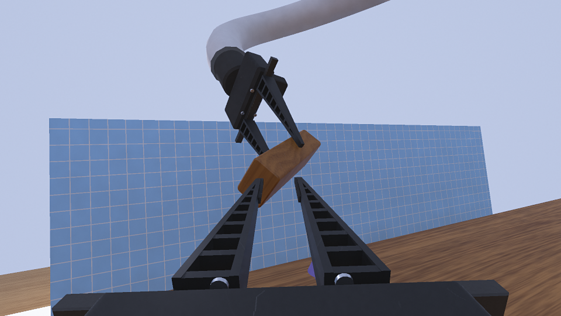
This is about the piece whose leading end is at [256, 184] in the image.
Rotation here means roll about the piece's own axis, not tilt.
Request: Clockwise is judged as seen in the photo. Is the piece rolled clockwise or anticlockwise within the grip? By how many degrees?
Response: 3 degrees clockwise
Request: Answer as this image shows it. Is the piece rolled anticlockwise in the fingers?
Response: no
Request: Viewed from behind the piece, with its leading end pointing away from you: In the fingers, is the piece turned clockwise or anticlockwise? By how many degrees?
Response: 3 degrees anticlockwise
